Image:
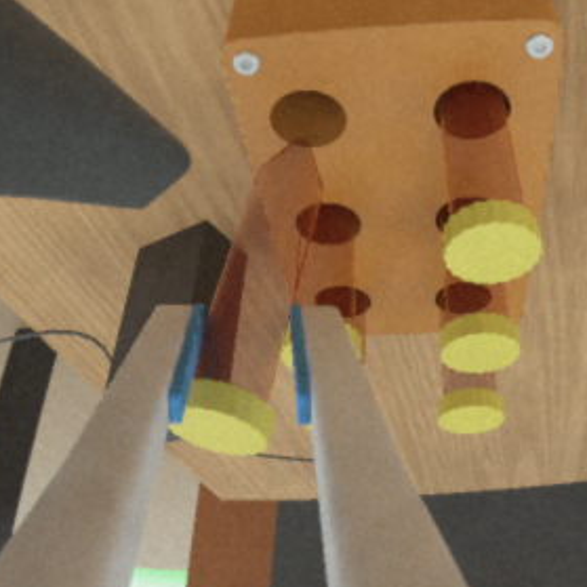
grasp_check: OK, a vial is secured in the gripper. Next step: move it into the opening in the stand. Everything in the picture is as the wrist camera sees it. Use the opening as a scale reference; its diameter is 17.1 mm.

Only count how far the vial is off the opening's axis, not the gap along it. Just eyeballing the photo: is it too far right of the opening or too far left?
It's too far left.

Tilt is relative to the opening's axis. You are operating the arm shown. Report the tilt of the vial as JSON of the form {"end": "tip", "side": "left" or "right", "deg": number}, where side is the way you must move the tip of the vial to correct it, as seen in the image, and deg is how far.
{"end": "tip", "side": "left", "deg": 8.1}

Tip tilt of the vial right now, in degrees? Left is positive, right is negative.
-8.1°

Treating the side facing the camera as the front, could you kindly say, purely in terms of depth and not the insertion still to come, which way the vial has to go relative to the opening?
Toward the front

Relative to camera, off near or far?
Far
